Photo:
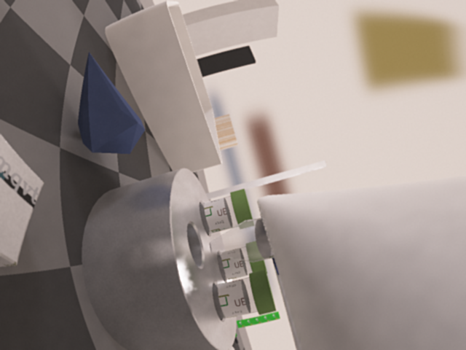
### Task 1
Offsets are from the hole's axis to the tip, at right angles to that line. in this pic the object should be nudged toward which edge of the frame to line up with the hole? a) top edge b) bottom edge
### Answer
a
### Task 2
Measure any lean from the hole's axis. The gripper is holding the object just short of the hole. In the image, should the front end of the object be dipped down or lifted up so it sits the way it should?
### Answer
down
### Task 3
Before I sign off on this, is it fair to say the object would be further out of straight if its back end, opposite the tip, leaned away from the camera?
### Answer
Yes
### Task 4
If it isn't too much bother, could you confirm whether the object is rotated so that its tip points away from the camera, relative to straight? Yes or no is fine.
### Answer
No
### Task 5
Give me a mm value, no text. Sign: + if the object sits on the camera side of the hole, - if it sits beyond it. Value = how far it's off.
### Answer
5
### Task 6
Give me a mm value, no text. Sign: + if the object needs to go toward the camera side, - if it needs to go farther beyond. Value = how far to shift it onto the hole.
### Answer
-5
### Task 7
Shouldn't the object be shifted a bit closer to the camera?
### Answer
No
